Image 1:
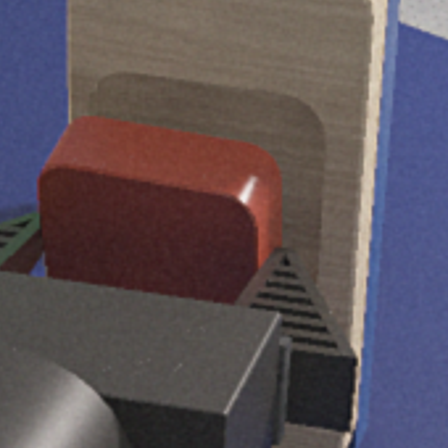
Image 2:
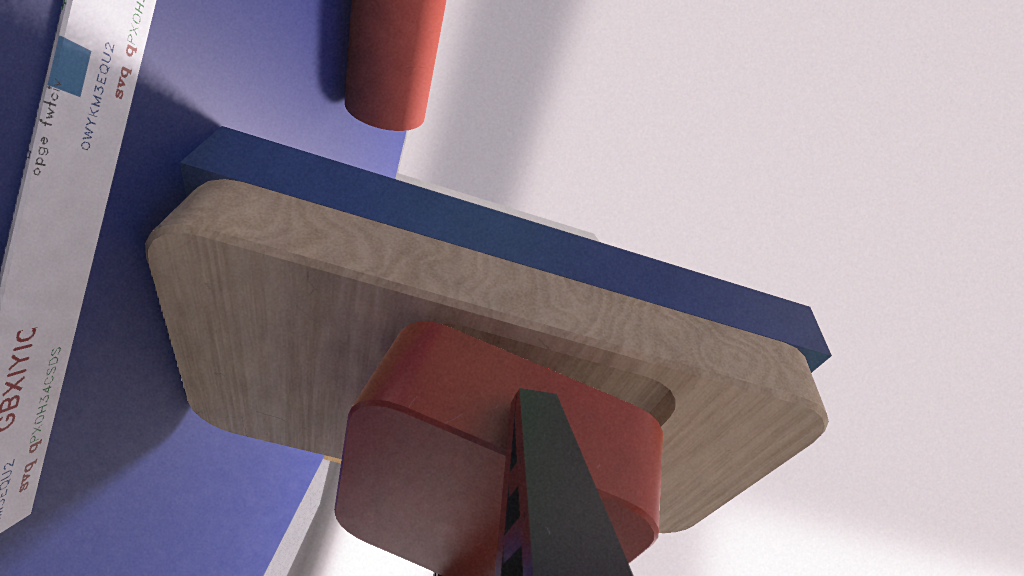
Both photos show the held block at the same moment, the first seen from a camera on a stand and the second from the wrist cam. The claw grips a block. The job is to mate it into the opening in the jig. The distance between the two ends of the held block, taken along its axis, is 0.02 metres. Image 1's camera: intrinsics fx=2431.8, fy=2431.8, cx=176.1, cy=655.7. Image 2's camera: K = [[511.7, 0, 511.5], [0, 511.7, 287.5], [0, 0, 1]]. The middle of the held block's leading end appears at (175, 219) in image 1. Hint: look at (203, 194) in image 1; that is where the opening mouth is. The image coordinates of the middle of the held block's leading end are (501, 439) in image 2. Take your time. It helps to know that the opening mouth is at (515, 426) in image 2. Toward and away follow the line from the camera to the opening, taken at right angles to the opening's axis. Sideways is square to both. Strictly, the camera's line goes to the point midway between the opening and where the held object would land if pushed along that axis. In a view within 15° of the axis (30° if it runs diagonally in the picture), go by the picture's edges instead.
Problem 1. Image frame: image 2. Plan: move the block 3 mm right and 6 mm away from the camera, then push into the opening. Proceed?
No. Swing the block's back end 9 degrees right and 4 degrees away from the camera, pivoting on its leading end. Then make that move, and slide it straight in.
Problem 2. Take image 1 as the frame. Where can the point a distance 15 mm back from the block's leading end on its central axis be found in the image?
(155, 257)
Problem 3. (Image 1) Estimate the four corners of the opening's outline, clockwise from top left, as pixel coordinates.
(87, 65), (328, 100), (315, 318), (89, 281)
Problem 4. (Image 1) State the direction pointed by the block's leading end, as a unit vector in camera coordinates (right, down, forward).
[0.32, -0.72, 0.62]
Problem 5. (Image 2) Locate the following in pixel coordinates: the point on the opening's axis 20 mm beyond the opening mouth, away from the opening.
(505, 511)
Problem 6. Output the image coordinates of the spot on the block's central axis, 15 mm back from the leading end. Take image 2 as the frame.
(480, 502)
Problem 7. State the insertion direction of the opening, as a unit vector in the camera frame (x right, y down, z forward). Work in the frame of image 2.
[0.11, -0.68, 0.72]
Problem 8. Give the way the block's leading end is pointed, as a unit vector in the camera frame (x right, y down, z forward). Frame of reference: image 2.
[0.26, -0.60, 0.76]
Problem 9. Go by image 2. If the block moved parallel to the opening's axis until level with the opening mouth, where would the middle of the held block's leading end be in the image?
(505, 411)
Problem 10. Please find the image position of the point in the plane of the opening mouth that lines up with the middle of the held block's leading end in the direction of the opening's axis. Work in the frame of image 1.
(183, 205)
